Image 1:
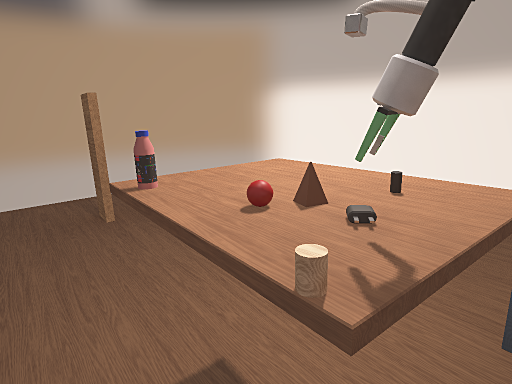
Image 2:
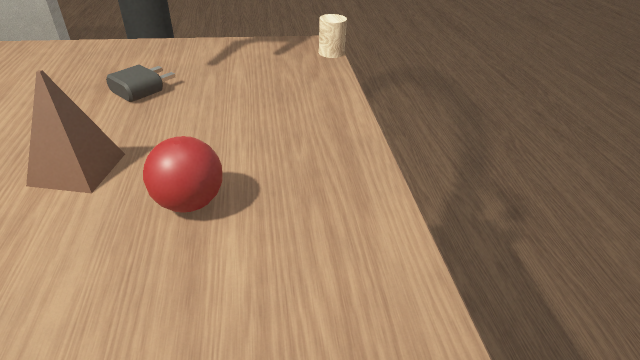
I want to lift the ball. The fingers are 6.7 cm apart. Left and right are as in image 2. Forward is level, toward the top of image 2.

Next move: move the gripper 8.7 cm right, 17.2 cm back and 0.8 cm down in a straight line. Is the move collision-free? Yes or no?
Yes
